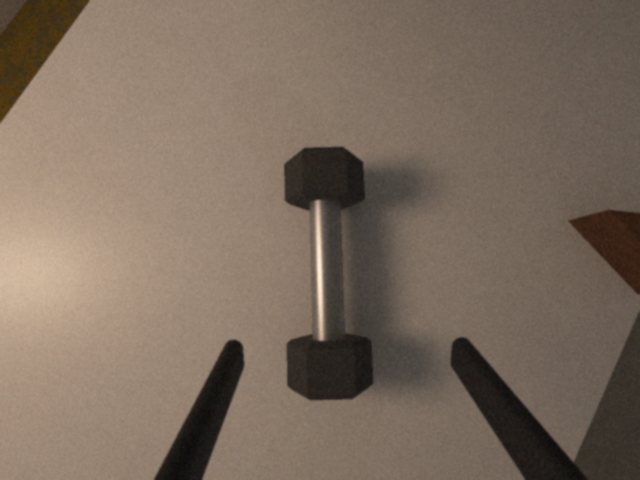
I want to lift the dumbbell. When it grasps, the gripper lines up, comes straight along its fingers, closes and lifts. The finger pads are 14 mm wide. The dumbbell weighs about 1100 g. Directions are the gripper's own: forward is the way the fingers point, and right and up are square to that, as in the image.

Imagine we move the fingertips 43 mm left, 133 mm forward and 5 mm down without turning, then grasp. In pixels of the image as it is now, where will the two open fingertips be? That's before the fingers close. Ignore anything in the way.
[225, 268] and [329, 267]

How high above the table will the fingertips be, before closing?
18 mm

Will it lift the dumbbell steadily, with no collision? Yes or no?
No

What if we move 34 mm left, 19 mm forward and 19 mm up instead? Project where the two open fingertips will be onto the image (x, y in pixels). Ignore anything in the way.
[173, 292] and [358, 290]

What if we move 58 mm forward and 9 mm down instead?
[267, 313] and [410, 311]
